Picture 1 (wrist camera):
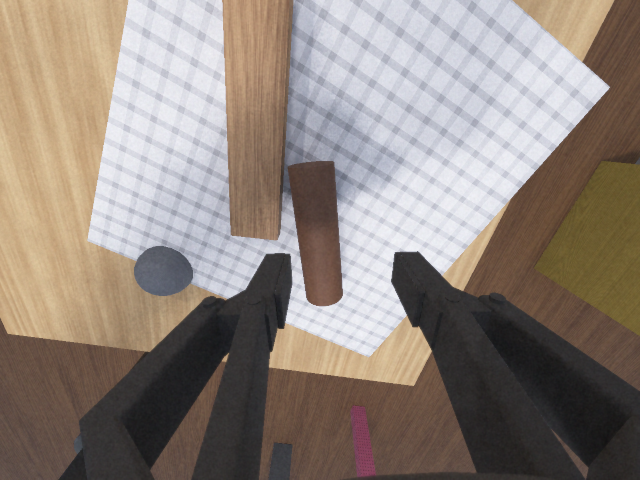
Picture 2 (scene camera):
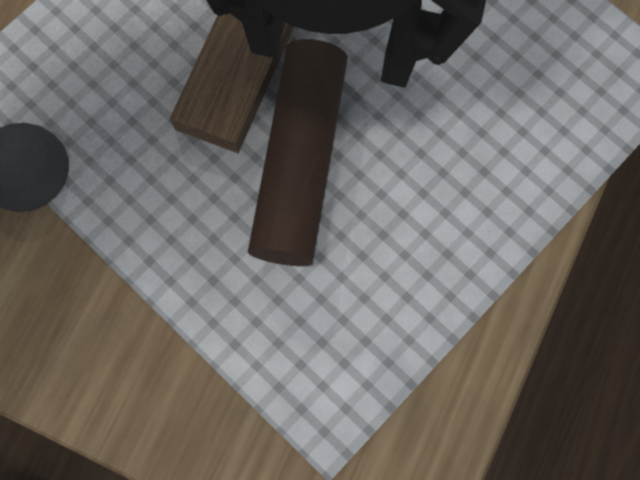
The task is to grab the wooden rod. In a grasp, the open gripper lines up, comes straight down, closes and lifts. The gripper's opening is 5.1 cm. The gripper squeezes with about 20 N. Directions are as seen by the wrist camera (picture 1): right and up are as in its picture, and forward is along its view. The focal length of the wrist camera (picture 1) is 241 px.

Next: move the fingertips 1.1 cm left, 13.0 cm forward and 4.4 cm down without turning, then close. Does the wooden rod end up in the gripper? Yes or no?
No
